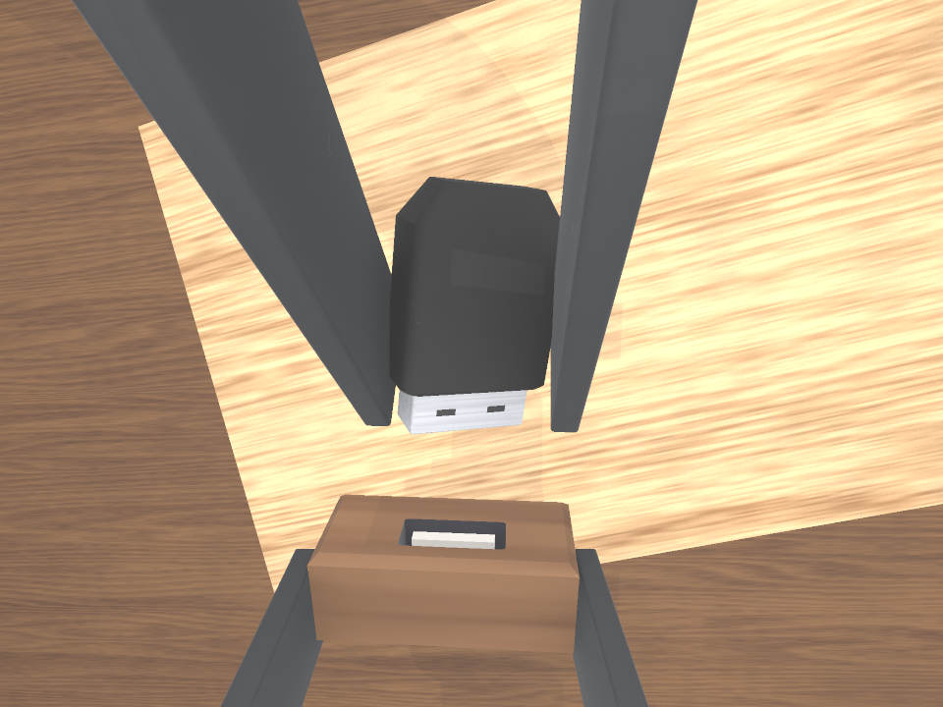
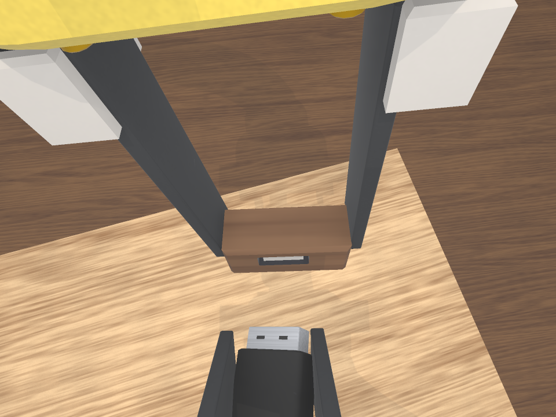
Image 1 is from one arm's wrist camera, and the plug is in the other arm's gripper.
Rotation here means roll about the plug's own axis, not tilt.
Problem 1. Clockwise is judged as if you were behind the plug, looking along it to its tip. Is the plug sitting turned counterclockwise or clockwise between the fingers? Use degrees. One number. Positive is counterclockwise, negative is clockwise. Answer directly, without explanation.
28.5
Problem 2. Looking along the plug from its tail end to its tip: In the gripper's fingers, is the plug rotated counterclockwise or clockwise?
counterclockwise
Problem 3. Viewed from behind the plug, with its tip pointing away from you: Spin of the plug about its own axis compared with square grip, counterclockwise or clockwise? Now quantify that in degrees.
counterclockwise, 28.5°
